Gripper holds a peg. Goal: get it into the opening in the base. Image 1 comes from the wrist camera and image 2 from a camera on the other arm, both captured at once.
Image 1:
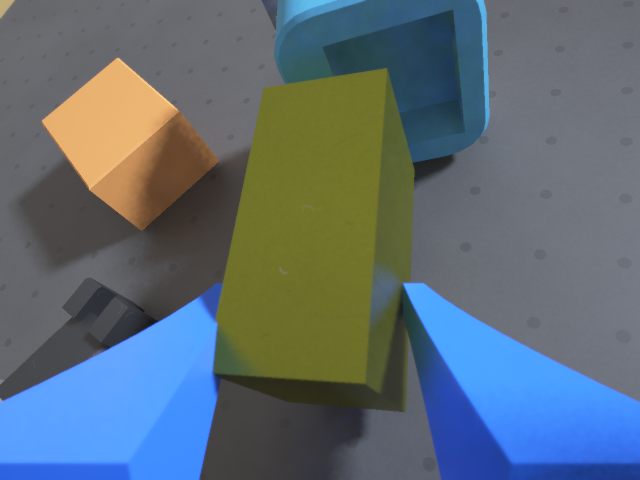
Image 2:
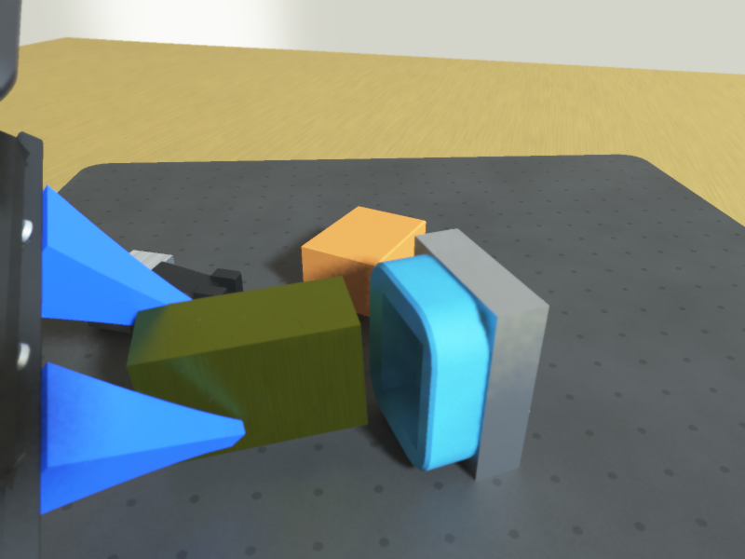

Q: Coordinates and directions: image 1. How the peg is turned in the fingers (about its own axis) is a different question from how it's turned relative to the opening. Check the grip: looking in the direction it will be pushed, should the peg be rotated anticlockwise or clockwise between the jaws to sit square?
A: It should be rotated clockwise between the jaws.
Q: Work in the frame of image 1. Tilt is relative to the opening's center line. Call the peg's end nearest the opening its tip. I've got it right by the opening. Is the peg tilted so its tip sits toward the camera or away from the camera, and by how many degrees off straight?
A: Tip toward the camera, 5°
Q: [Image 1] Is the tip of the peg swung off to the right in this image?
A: Yes.
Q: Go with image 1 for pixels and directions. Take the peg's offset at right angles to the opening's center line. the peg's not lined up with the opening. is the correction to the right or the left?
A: to the right
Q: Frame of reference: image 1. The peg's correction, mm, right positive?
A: 12.6 mm
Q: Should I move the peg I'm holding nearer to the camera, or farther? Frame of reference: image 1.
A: I should move it nearer.
